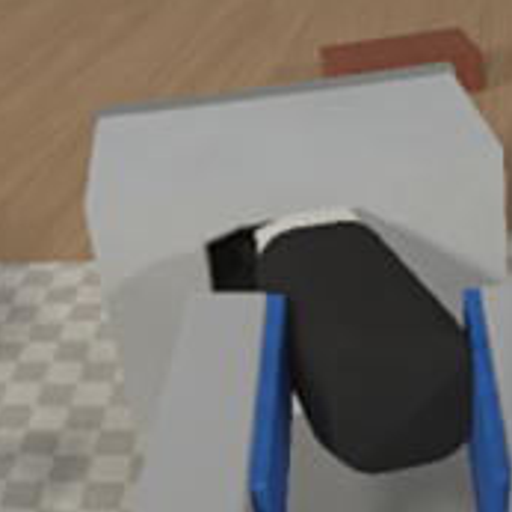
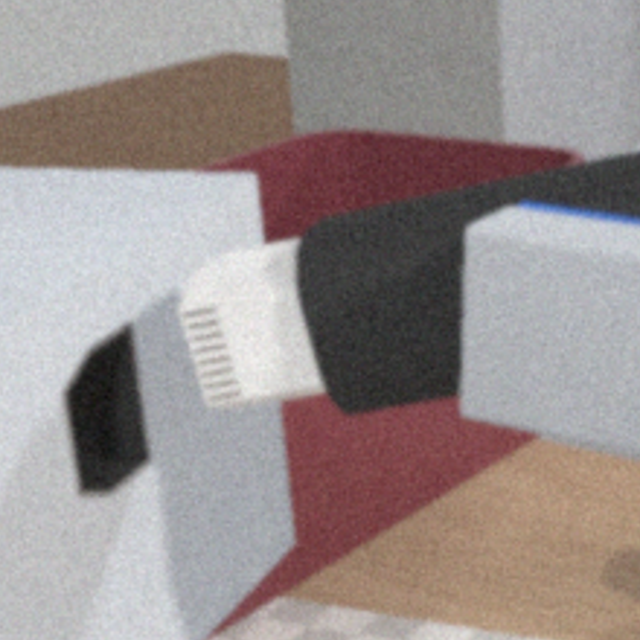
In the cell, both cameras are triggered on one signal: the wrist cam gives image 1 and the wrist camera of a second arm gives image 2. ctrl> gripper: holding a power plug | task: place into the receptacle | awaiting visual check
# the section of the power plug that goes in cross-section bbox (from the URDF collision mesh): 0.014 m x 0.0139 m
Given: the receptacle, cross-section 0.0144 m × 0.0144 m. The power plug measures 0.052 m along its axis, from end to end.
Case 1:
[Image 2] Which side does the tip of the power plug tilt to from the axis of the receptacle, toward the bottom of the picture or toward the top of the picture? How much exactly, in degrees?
Down, 13 degrees

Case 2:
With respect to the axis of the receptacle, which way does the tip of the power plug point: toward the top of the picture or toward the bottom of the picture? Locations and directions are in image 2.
Down

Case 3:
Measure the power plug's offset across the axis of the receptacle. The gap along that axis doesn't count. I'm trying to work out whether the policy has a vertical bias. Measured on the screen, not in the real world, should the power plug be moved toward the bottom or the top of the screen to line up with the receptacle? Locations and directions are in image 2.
Bottom

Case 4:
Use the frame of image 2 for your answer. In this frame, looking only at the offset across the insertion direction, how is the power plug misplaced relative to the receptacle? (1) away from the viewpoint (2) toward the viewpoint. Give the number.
1

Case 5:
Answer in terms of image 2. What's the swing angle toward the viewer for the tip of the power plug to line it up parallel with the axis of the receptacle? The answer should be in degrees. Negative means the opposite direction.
-2

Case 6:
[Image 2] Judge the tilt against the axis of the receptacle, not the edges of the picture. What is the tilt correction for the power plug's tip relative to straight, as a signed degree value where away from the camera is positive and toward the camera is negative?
+2°

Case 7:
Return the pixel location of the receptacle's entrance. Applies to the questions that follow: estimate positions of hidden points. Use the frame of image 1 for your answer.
[254, 265]

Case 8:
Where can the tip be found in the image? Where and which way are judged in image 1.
[304, 255]

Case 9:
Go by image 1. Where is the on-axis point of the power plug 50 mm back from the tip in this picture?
[398, 397]

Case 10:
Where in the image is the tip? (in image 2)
[214, 339]

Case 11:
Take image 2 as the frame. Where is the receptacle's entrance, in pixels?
[107, 418]

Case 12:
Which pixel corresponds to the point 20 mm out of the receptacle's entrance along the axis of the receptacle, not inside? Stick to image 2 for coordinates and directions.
[294, 429]

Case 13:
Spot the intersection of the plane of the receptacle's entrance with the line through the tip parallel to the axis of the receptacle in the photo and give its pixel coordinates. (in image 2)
[133, 335]

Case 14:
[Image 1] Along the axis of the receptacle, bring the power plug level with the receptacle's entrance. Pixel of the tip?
[297, 226]

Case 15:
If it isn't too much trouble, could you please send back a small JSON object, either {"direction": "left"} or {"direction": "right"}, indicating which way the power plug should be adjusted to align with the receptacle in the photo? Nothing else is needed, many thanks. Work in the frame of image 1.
{"direction": "left"}
